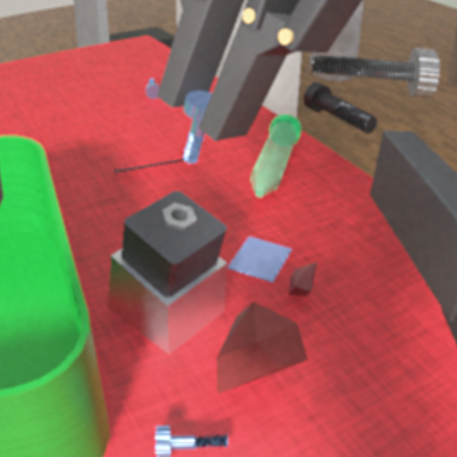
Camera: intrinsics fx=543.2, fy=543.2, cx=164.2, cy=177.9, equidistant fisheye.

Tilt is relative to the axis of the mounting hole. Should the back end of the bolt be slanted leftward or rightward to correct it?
It should be slanted leftward.
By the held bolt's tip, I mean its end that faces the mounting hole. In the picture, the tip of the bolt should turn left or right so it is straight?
right
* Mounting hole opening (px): [179, 214]
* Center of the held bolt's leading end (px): [190, 159]
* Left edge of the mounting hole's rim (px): [170, 213]
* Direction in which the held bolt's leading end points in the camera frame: [-0.17, 0.76, 0.63]
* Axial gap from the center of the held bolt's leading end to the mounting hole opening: 0.0293 m
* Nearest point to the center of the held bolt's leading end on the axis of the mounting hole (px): [189, 161]
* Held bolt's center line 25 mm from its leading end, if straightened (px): [199, 106]
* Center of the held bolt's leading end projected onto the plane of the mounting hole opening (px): [180, 212]
